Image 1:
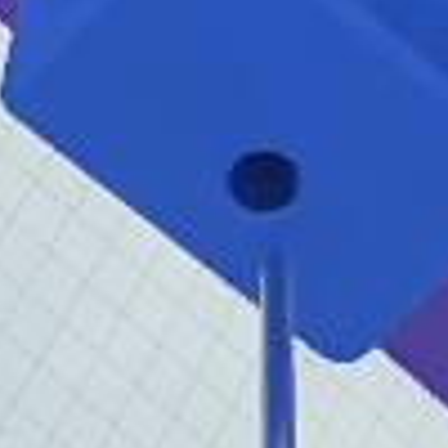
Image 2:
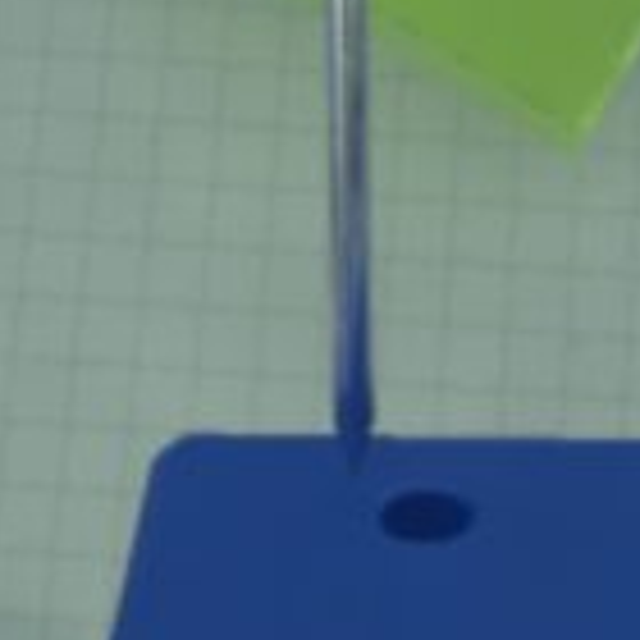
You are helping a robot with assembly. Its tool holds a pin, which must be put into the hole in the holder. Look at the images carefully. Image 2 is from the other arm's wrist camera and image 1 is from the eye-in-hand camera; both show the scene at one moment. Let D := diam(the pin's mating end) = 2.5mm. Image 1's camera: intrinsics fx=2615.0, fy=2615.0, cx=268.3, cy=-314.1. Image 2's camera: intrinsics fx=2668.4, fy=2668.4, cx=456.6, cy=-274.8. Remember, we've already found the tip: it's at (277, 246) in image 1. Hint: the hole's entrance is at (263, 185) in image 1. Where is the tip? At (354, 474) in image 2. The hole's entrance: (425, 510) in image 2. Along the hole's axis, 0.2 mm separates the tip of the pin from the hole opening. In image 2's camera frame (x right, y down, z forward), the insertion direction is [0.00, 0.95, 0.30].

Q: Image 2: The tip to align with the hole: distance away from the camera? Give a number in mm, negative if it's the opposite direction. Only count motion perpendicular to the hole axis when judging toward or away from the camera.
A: -3.5
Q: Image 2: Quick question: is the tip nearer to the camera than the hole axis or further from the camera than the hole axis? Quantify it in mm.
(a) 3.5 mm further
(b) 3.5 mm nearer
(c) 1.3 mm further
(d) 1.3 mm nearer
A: a
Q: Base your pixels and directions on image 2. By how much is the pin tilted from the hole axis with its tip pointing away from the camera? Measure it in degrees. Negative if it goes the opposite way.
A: 0
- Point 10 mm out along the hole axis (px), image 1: (263, 253)
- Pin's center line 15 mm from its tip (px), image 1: (277, 354)
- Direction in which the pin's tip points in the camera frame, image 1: [0.00, -0.33, 0.94]
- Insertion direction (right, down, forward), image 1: [0.00, -0.33, 0.94]
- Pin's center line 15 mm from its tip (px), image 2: (350, 251)
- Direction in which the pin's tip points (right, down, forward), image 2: [0.00, 0.95, 0.30]
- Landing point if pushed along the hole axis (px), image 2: (354, 477)
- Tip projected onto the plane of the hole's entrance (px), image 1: (277, 245)
